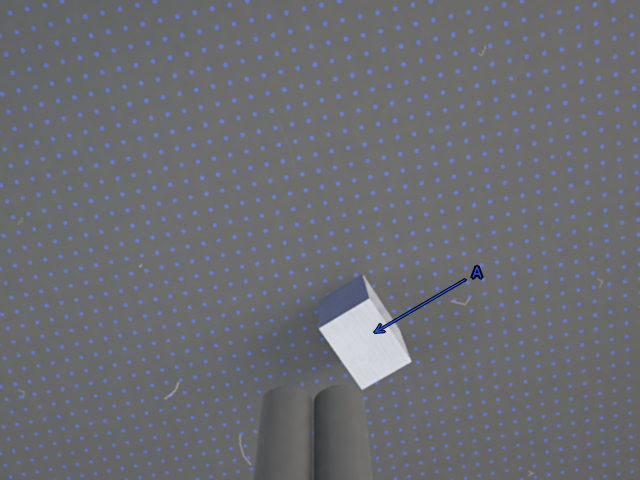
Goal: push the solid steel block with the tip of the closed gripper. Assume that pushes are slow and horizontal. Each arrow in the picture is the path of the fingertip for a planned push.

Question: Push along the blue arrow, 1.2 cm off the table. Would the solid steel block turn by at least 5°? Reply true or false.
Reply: true
